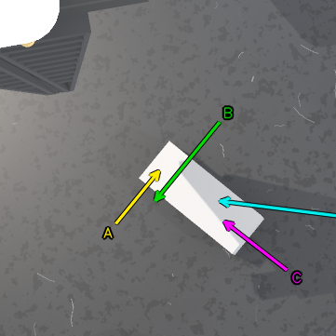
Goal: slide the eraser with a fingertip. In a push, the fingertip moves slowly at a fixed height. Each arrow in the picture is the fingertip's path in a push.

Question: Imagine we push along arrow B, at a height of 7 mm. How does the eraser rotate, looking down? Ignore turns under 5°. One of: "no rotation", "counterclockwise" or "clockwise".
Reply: counterclockwise
